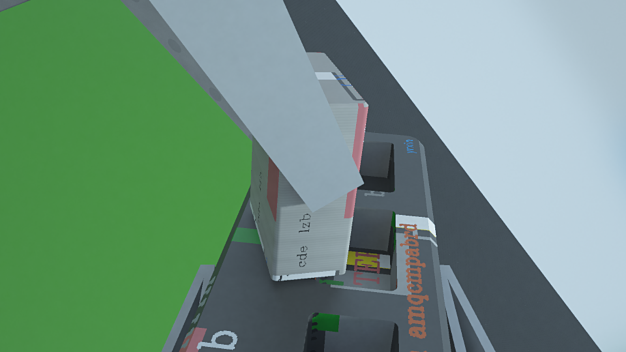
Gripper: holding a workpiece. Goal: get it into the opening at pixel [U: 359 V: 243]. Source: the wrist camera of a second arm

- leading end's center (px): (293, 237)
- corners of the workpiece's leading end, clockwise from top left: (251, 205), (309, 201), (343, 274), (273, 281)
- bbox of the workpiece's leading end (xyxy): [251, 201, 343, 281]
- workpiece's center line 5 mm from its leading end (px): (295, 215)
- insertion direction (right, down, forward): [-0.05, 0.88, 0.48]
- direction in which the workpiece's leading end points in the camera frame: [-0.08, 0.87, 0.48]
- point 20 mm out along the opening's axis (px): (368, 150)
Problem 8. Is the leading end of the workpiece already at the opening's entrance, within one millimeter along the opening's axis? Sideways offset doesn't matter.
yes
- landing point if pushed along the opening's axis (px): (293, 239)
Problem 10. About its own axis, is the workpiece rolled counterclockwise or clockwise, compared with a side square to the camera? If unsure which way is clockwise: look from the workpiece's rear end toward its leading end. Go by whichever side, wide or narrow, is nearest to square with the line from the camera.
counterclockwise
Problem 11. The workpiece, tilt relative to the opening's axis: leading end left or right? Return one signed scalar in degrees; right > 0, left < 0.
-2.0
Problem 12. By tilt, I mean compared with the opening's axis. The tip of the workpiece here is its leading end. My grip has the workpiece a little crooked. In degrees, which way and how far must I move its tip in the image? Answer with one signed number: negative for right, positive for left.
-2.0°
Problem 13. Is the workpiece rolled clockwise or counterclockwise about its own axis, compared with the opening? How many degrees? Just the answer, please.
counterclockwise, 20.6 degrees
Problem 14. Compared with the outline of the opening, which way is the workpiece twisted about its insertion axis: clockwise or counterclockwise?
It's twisted counterclockwise.
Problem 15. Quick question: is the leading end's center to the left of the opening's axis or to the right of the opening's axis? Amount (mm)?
left, 12.7 mm
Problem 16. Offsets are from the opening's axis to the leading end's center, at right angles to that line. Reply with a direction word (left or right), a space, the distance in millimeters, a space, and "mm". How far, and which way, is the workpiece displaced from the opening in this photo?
left 12.7 mm
